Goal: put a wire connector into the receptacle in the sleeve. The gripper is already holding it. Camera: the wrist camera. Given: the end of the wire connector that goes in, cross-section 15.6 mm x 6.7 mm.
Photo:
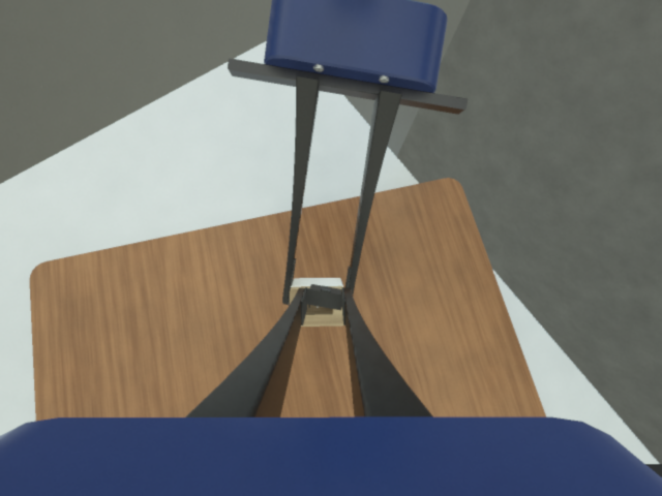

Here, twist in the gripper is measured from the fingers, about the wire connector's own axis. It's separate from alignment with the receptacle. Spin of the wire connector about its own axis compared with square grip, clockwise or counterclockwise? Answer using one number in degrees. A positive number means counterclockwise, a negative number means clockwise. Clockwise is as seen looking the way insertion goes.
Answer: -10.5
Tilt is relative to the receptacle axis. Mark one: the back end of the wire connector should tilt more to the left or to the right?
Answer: right
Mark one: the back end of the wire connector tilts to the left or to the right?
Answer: left
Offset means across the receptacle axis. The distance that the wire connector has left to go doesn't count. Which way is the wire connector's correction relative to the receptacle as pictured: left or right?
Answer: Left
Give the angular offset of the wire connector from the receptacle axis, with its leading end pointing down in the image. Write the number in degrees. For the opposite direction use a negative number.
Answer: 2.8
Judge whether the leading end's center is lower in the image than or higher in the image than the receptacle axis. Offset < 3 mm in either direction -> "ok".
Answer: higher
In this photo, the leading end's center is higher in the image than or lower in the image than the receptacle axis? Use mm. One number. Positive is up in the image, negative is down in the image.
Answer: 8.7
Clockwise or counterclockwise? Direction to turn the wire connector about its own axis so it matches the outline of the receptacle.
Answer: counterclockwise
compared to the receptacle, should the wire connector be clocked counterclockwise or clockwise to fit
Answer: counterclockwise
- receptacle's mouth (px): (317, 308)
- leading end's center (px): (325, 292)
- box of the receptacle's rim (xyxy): [301, 300, 333, 315]
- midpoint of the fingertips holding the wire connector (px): (324, 297)
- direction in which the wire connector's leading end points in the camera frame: [0.01, -0.07, 1.00]
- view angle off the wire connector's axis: 11.2°
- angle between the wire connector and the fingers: 2.8°
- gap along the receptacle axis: 3.1 mm
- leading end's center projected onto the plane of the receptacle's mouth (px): (325, 291)
